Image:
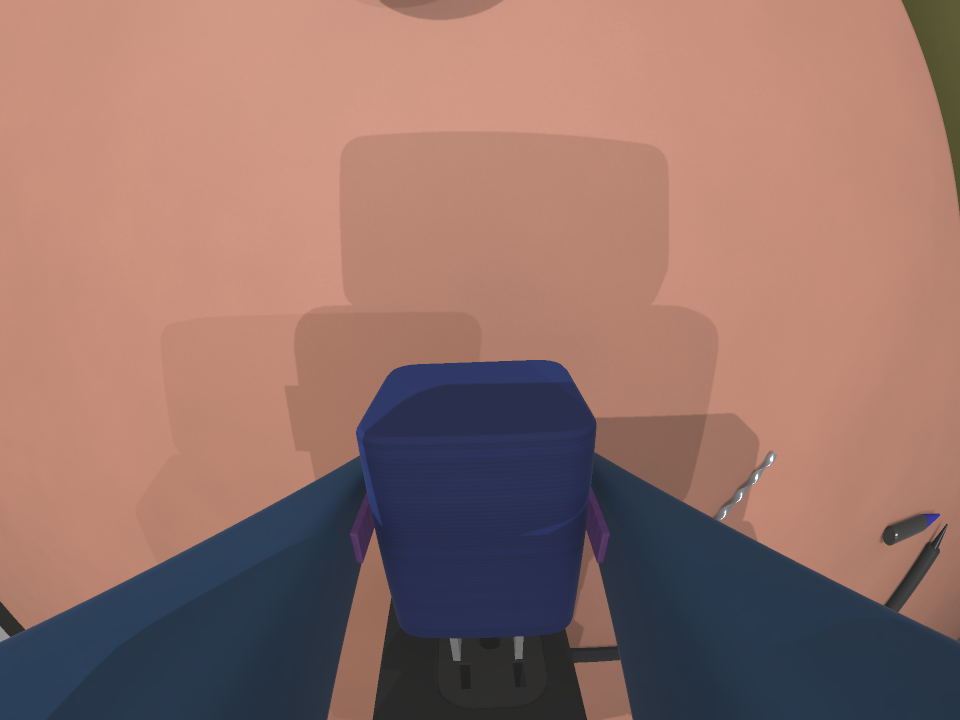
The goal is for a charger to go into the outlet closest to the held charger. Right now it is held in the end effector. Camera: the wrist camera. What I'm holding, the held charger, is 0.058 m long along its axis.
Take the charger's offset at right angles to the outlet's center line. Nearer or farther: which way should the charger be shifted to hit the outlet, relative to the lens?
Farther

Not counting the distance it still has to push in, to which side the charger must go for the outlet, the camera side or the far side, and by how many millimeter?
To the far side, 1.0 mm.

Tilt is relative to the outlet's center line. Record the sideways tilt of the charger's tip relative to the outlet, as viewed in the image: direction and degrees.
Right, 2.2°

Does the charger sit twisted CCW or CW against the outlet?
It sits twisted 2.2° CW.

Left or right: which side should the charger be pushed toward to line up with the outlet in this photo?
right
